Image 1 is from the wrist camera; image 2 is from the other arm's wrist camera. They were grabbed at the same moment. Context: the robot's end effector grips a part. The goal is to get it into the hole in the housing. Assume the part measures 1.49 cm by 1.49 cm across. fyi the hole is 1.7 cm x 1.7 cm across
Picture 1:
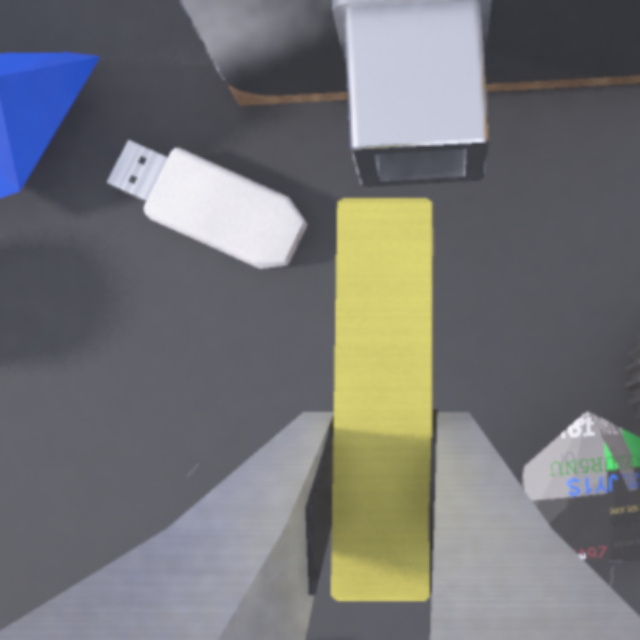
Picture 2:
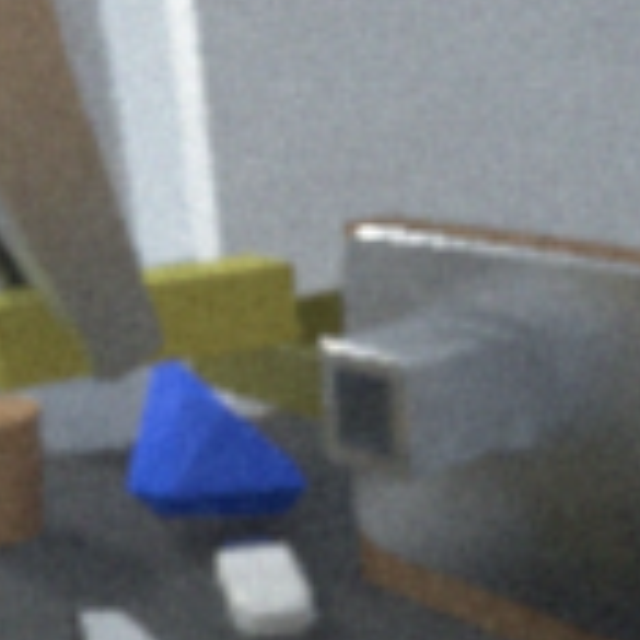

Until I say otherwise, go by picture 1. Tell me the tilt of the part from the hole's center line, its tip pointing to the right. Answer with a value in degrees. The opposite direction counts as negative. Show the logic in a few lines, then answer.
Tip at (387, 211)
50 mm back along its center line: (384, 516)
If it were straight, that would be at (403, 515)
The difference has a component of 18.8 px to the left
At about 6.29 px/mm, that's 18.8 / 6.29 = 3.0 mm
Its tail end leans asin(3.0 / 50) = 3° that way, so its tip points to the right
Final answer: 3
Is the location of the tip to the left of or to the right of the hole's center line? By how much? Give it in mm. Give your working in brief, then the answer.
Tip at (387, 211), hole at (421, 165)
Gap along the axis ≈ 15.5 mm
Pushed straight in, it lands at (382, 120)
Its miss has a component of 36.2 px to the left
Scale that way ≈ 5.56 px/mm
Offset = 36.2 / 5.56 = 6.5 mm
Final answer: 6.5 mm left
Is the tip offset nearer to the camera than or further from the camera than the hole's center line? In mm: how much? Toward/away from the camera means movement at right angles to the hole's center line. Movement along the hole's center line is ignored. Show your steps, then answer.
Picture 1: tip at (387, 211), hole at (421, 165)
Picture 2: tip at (275, 295), hole at (363, 412)
Let g be the gap along the axis, d the offset away from picture 1's camera, and s the offset to the right in picture 1
s ≈ -6.5 mm
In picture 1 it looks 7.1 mm out along the axis: 0.95 g + 0.3 d + 0.01 s = 7.1
In picture 2 it looks -26.3 mm across the axis (down is positive): 0.92 d + 0.39 s = -26.3
Solving: g = 15.7 mm, d = -25.8 mm
Final answer: 25.8 mm nearer
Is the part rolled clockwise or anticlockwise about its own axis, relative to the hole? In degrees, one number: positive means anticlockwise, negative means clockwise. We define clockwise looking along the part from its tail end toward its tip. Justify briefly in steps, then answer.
Across its tip, its midline runs from (347, 211) to (427, 211)
Matched to the hole, that would run from (347, 211) to (427, 211)
So it's rolled about 0°
Final answer: 0
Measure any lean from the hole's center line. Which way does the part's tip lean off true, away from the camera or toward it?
Away
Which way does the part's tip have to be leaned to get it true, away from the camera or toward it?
Toward
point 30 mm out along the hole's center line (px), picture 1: (430, 319)
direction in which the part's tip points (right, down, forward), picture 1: [0.00, -0.99, 0.16]
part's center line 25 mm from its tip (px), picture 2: (165, 313)
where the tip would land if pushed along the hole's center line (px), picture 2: (335, 282)
